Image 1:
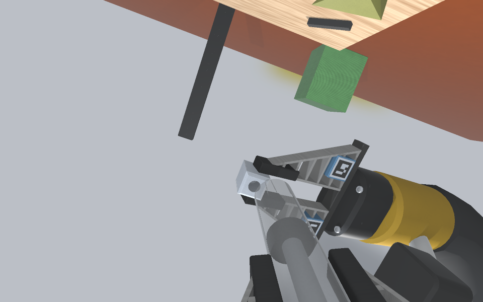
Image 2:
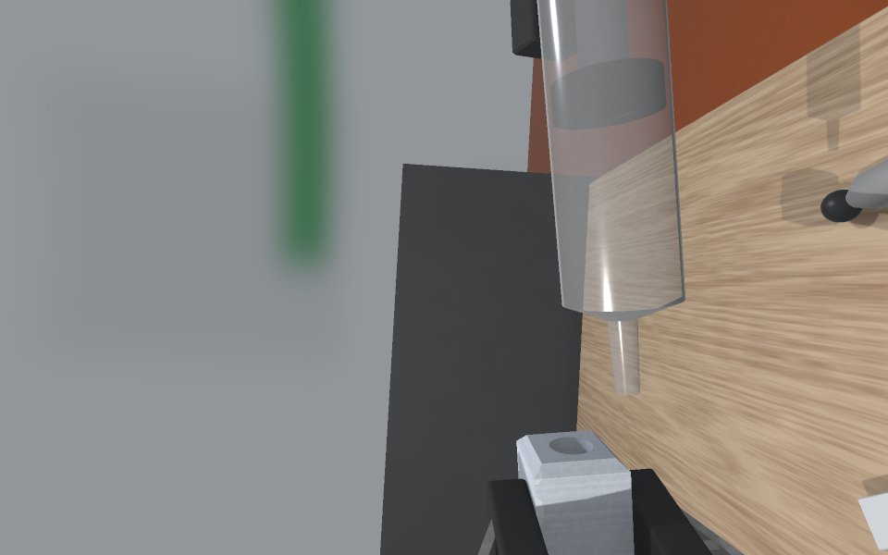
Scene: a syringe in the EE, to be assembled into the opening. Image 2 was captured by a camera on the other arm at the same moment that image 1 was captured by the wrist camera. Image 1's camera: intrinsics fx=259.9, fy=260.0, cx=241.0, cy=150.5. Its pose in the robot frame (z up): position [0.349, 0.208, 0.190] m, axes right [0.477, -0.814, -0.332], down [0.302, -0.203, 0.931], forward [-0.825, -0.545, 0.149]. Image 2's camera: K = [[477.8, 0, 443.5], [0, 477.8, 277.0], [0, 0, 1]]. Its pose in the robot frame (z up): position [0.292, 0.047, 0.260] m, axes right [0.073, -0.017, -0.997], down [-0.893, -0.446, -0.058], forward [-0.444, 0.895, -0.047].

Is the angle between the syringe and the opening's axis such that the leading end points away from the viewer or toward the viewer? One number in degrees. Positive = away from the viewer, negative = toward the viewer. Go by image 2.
2

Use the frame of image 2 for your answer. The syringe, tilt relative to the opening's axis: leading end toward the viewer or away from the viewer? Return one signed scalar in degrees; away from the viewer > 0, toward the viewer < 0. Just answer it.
2

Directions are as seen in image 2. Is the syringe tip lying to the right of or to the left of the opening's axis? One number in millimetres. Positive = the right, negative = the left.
10.0

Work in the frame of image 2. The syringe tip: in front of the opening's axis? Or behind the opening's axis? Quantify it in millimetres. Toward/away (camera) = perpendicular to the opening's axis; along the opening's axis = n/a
0.2 mm in front

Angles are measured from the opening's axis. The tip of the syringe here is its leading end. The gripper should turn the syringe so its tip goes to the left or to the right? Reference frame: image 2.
So the tip goes to the left.

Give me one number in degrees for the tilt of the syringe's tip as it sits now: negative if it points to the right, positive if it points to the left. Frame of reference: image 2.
-2°
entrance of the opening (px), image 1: [254, 186]
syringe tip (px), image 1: [268, 181]
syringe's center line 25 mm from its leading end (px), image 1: [277, 205]
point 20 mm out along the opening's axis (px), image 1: [258, 202]
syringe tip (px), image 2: [627, 391]
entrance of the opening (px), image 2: [570, 445]
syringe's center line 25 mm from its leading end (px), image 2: [617, 247]
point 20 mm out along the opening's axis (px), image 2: [565, 336]
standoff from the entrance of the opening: 10.2 mm
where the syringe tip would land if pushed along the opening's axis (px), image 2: [630, 449]
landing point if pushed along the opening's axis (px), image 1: [265, 174]

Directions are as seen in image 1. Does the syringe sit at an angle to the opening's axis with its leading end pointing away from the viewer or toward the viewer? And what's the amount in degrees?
2 deg toward

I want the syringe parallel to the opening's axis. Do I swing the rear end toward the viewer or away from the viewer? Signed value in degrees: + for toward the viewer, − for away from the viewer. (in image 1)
2
